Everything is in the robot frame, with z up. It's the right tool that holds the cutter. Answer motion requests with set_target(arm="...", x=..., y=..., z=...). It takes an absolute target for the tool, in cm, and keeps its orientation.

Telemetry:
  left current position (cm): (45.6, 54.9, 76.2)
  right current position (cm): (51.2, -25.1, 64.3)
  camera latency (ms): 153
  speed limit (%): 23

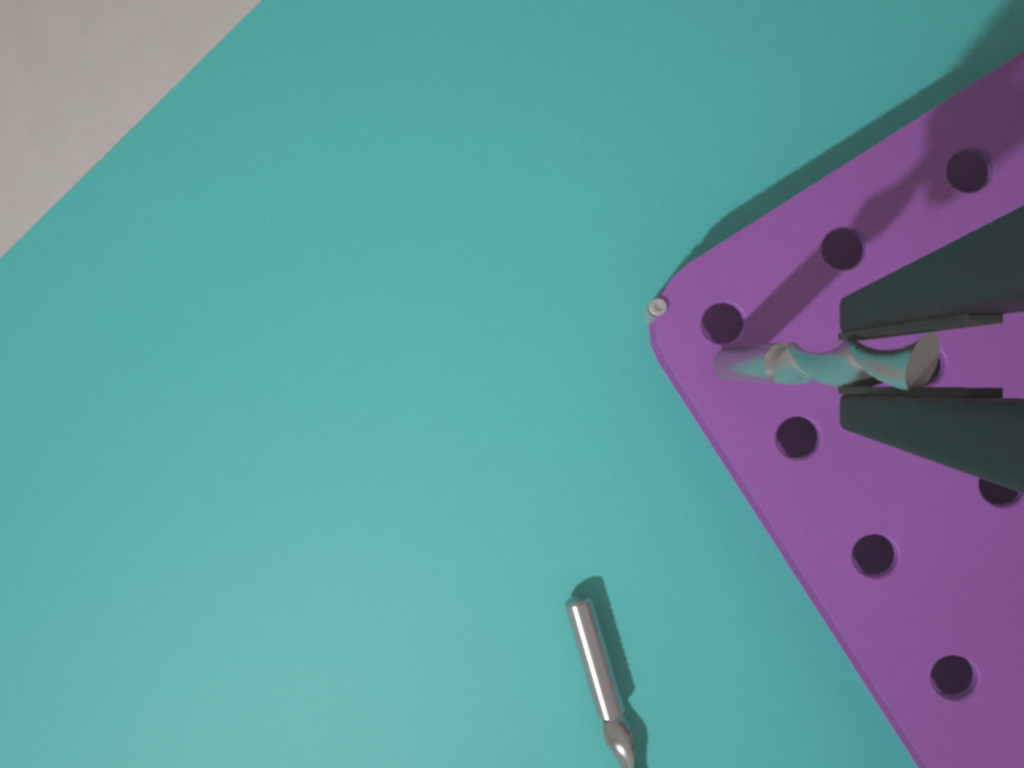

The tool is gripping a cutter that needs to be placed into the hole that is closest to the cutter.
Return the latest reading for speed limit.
23%

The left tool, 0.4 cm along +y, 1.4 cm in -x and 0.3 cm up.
set_target(arm="left", x=44.2, y=55.3, z=76.5)
